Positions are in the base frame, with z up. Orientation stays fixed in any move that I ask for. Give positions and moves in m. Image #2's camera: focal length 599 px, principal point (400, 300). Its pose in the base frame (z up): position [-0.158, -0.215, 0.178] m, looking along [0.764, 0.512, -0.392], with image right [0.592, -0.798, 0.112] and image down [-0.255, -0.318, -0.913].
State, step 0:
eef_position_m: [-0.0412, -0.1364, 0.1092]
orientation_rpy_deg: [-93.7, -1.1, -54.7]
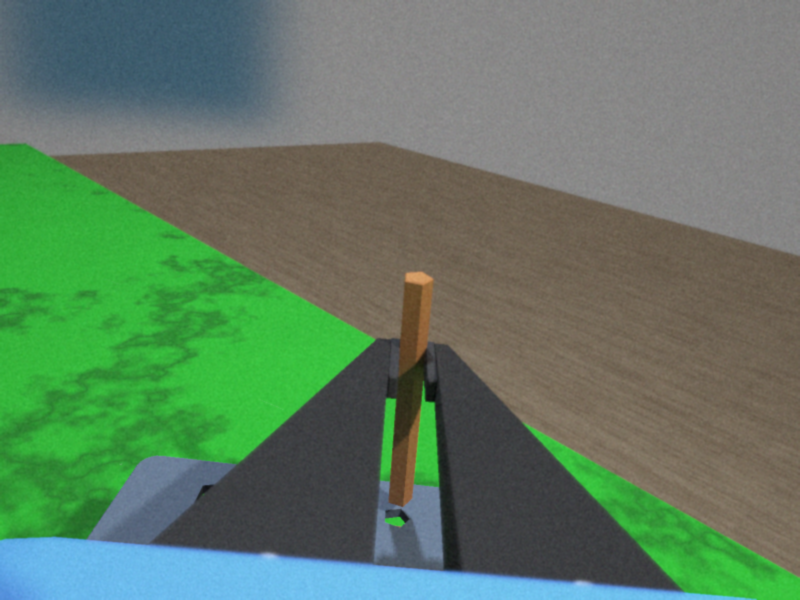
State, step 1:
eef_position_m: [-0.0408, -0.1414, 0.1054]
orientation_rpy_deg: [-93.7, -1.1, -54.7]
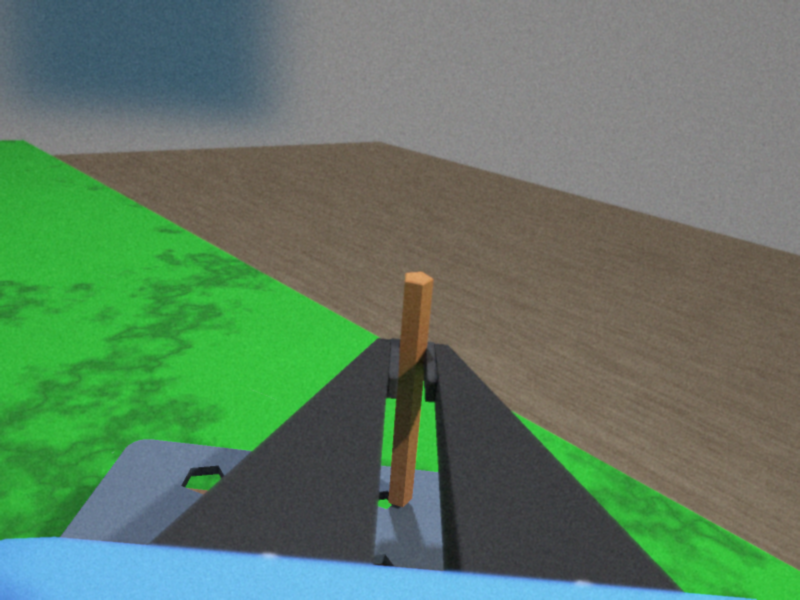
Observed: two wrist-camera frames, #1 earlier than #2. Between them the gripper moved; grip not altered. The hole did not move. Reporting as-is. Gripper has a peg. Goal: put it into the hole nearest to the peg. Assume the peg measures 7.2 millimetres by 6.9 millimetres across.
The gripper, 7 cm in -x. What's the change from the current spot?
[-0.0700, 0.0000, 0.0000]

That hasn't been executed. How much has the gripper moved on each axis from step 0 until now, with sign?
[0.0004, -0.0050, -0.0038]

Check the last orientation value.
[-93.7, -1.1, -54.7]

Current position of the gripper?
[-0.0408, -0.1414, 0.1054]
